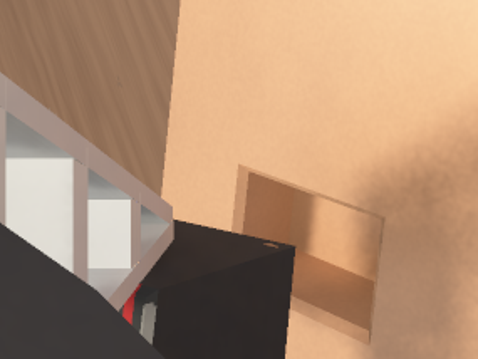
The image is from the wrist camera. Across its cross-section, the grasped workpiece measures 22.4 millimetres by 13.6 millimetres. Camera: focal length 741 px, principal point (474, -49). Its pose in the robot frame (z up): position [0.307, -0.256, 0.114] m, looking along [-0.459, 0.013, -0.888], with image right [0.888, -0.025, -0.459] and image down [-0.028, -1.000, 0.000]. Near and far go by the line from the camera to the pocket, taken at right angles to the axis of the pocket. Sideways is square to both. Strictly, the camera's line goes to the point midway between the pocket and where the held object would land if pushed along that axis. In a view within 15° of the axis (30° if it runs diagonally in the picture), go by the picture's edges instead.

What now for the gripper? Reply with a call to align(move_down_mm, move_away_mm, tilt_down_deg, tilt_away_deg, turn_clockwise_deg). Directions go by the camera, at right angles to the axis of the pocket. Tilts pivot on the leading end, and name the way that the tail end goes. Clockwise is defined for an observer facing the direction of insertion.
align(0.6, 0.8, 7, 6, 8)
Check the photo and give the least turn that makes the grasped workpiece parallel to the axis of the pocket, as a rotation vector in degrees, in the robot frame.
[9, -2, 0]
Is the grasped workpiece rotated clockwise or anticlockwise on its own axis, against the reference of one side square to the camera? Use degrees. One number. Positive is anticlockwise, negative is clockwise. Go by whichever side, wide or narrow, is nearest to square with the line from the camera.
-24
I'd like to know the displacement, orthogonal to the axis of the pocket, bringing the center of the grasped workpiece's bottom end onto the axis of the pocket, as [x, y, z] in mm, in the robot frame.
[-0.4, -1.0, 0.0]
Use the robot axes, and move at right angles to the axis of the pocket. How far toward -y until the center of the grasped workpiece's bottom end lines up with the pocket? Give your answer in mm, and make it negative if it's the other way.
1.0
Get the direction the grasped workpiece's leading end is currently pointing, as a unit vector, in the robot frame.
[-0.03, -0.15, -0.99]
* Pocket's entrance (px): (300, 250)
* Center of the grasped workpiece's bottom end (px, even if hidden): (223, 285)
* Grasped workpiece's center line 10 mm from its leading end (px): (159, 307)
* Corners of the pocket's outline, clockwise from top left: (243, 173), (377, 222), (363, 334), (232, 274)
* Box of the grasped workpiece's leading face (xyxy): [158, 221, 294, 356]
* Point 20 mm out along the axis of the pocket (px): (190, 309)
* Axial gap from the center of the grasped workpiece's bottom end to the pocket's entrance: 15.0 mm
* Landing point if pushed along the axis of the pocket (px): (302, 243)
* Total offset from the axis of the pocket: 1.0 mm
